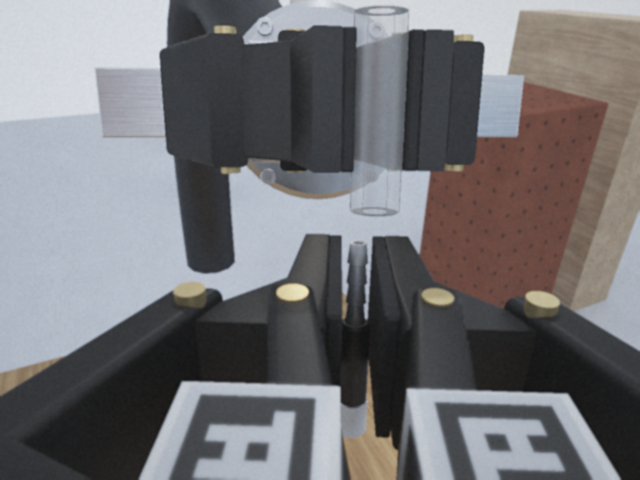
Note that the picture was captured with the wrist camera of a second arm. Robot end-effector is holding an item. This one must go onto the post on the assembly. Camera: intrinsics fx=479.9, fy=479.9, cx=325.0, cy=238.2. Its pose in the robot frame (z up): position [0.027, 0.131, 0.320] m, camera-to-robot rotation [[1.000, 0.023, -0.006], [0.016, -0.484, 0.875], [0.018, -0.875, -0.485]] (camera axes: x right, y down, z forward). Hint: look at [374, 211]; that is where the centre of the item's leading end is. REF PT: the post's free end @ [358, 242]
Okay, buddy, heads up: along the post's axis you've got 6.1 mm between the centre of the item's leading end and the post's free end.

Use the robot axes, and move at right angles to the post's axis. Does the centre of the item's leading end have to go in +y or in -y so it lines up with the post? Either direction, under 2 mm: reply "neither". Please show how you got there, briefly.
Move right ≈ -2.8 mm, along [1.00, -0.08, 0.02]
Move away from the camera ≈ -0.6 mm, along [0.08, 0.98, -0.20]
y: -2.8 × -0.08 + -0.6 × 0.98 = -0.4 mm
So: neither
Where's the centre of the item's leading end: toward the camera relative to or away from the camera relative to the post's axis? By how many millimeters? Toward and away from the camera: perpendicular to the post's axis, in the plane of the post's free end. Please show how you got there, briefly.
Leading end at [374, 211], post at [358, 242]
Gap along the axis ≈ 6.1 mm
Pushed straight on, it lands at [372, 242]
Its miss has a component of 0.9 px away from the camera
Scale that way ≈ 1.59 px/mm
Offset = 0.9 / 1.59 = 0.6 mm
So: away, 0.6 mm
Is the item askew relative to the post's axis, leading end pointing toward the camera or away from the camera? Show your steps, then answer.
If it were straight, the item would be seen about 76° from end-on
It's seen about 78° from end-on
Its tail end leans 78 - 76 = 2° away from the camera, so its leading end points toward the camera
So: toward
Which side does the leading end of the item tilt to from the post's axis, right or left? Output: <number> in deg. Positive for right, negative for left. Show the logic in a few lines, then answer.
Leading end at [374, 211]
30 mm back along its center line: [380, 39]
If it were straight, that would be at [383, 39]
The difference has a component of 2.9 px left
At about 5.91 px/mm, that's 2.9 / 5.91 = 0.5 mm
Its tail end leans asin(0.5 / 30) = 1° that way, so its leading end points right
So: 1
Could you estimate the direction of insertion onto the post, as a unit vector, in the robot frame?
[0.00, -0.20, -0.98]
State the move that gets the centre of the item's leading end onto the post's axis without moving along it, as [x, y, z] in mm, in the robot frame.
[-2.8, -0.3, 0.1]
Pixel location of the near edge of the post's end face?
[358, 245]
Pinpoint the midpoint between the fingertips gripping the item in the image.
[382, 102]
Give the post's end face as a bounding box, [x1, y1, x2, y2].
[350, 240, 366, 245]
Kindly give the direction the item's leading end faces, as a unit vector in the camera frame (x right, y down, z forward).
[-0.01, 0.97, 0.26]
